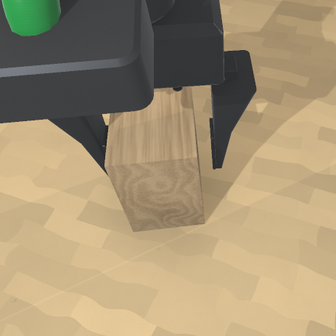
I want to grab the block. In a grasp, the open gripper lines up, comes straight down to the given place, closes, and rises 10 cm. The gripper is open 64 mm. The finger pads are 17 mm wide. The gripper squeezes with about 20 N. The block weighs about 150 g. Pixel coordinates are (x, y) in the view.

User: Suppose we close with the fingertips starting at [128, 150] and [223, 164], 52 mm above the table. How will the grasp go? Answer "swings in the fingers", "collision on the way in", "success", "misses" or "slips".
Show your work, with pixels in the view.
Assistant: Way in: a finger hits the block at [112, 132].
Answer: collision on the way in
